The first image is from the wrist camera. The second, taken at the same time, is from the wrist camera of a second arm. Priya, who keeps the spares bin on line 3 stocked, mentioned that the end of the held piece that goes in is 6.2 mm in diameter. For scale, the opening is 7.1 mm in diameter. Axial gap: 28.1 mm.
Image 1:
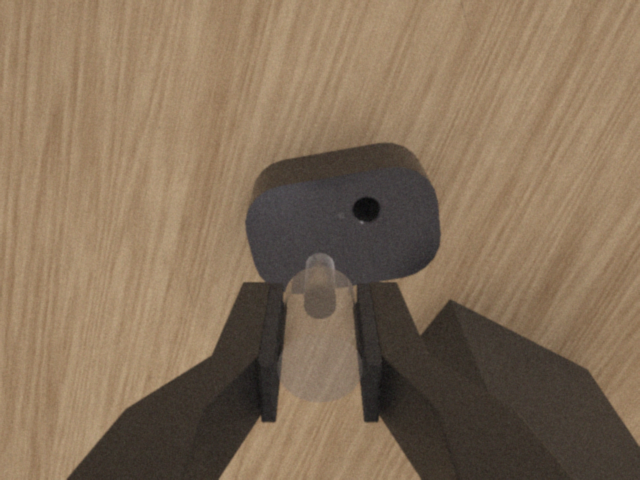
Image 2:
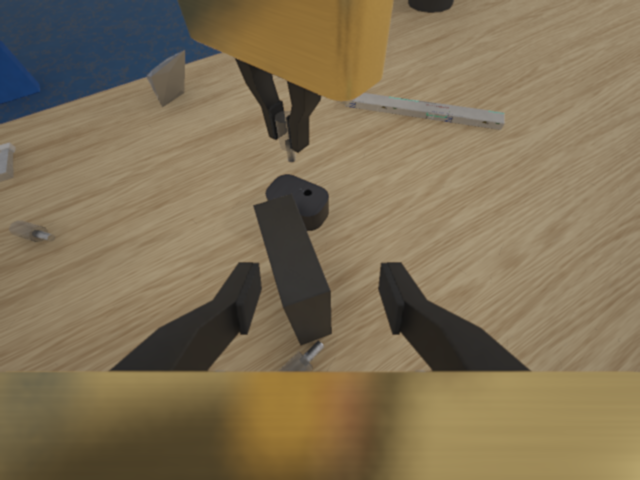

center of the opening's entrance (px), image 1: (366, 210)
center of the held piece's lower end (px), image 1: (320, 265)
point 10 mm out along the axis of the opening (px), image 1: (370, 227)
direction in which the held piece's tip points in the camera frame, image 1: [0.00, -0.43, 0.91]
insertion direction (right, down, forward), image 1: [-0.02, -0.46, 0.89]
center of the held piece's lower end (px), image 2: (291, 160)
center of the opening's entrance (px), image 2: (307, 192)
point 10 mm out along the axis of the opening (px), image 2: (306, 184)
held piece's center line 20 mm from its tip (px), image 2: (288, 137)
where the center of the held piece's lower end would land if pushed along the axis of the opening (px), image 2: (296, 185)
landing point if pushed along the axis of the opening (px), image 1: (318, 212)
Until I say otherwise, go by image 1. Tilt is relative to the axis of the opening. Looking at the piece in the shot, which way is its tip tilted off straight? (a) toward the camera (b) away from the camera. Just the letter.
b
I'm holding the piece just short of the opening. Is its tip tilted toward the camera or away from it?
Away from the camera.
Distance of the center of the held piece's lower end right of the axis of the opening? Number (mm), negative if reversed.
-12.7
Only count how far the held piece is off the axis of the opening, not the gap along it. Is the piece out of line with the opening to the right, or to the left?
left
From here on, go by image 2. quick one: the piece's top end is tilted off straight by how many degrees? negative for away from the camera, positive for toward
-2°
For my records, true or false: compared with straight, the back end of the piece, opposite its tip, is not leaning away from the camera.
False
